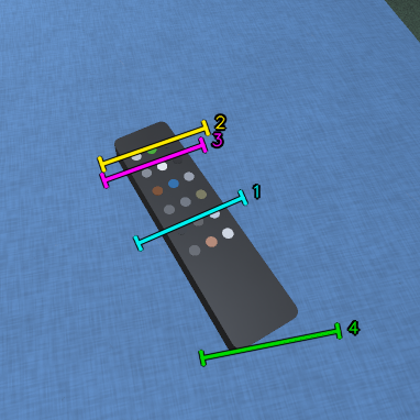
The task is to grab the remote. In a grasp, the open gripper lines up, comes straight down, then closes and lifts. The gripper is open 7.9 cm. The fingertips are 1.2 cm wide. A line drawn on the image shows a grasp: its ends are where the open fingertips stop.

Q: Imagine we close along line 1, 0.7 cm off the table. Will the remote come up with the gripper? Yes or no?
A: Yes
